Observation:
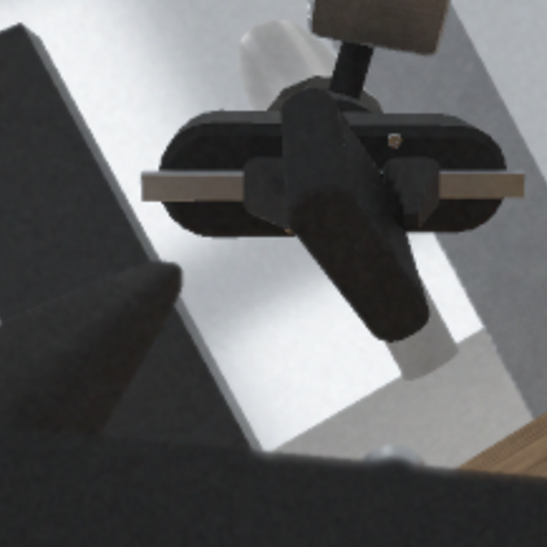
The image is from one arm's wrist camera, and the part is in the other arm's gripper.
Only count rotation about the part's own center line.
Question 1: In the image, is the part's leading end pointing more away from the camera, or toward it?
Toward
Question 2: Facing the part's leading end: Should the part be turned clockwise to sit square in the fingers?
Yes
